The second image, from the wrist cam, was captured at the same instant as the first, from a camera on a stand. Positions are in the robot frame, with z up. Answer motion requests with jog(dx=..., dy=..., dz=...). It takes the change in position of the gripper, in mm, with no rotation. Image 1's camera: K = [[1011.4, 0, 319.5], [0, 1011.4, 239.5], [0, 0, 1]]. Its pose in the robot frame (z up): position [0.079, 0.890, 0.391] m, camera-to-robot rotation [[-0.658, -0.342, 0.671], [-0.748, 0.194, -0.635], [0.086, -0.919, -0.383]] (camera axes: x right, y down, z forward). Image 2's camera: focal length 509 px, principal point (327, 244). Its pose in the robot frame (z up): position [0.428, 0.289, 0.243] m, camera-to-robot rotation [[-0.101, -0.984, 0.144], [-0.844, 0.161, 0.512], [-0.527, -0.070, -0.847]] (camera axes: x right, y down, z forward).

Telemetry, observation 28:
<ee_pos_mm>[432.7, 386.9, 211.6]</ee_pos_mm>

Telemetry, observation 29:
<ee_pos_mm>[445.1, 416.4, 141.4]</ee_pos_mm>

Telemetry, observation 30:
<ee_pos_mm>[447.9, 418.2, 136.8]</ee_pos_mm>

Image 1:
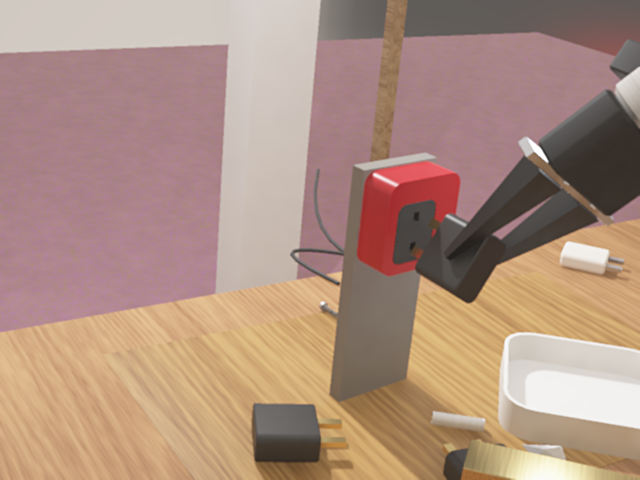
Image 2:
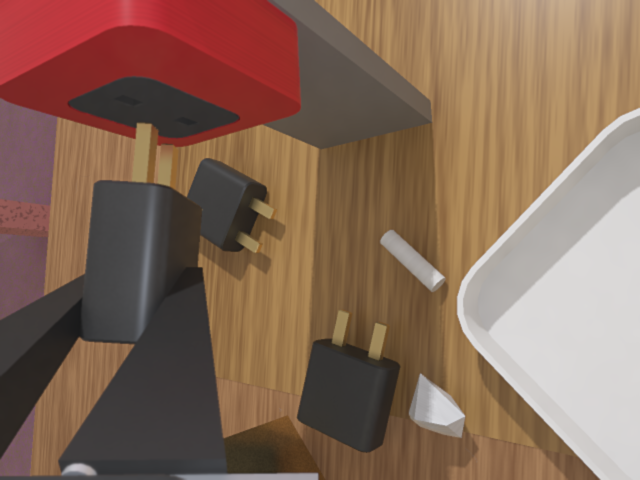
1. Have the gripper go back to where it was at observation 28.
jog(dx=-15.2, dy=-31.3, dz=74.8)
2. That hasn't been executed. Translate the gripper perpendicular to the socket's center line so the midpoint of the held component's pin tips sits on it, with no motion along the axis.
jog(dx=0.0, dy=0.1, dz=0.1)
